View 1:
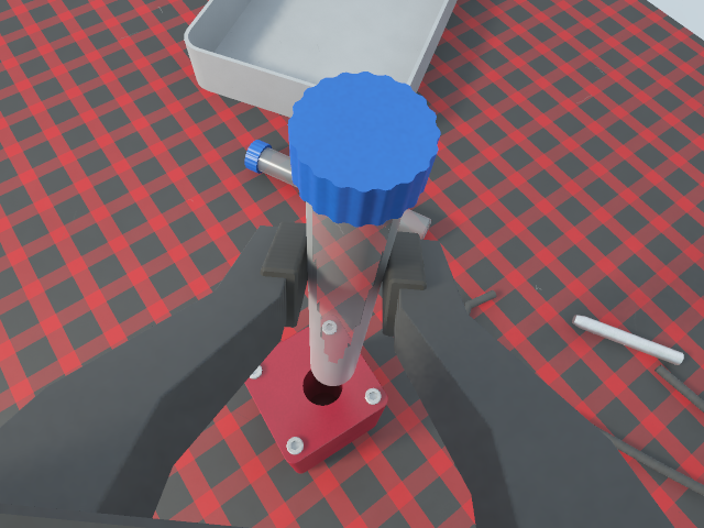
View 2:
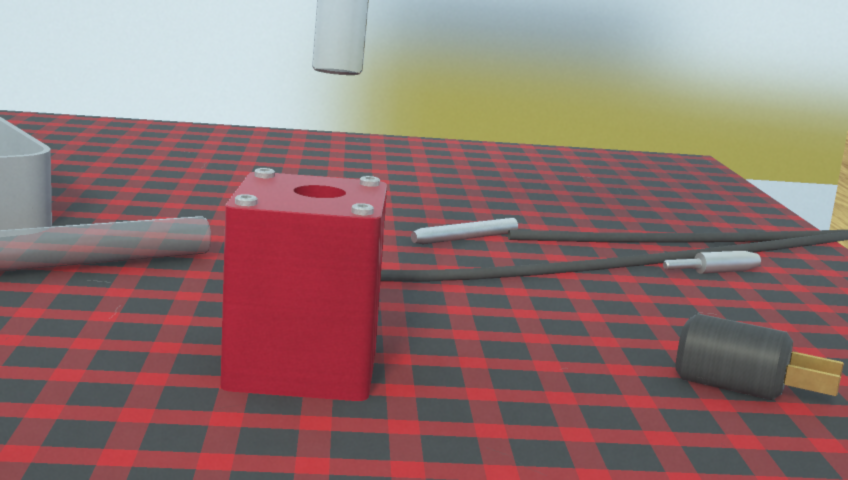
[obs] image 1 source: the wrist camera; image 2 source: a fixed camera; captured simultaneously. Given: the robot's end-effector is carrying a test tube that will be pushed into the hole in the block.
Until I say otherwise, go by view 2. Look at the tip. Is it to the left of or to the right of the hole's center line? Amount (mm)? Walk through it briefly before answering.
Tip at (337, 71), hole at (319, 191)
Gap along the axis ≈ 36.1 mm
Pushed straight in, it lands at (330, 190)
Its miss has a component of 10.6 px right
Scale that way ≈ 3.3 px/mm
Offset = 10.6 / 3.3 = 3.2 mm
=> right, 3.2 mm
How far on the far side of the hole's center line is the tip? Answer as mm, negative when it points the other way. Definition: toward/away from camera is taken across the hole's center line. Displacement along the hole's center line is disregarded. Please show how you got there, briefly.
View 2: tip at (337, 71), hole at (319, 191)
View 1: tip at (333, 364), hole at (322, 385)
Let g be the gap along the axis, d the offset away from view 2's camera, and s the offset to the right in view 2
s ≈ 3.2 mm
In view 2 it looks 35.6 mm out along the axis: 0.97 g + 0.24 d = 35.6
In view 1 it looks 3.9 mm across the axis (right is positive): 0.85 d + 0.53 s = 3.9
Solving: g = 36.1 mm, d = 2.6 mm
=> 2.6
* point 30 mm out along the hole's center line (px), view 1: (321, 365)
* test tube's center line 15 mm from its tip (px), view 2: (341, 20)
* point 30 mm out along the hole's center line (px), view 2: (325, 92)
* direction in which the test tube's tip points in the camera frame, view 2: [-0.10, 0.96, 0.26]
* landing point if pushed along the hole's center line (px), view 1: (332, 388)
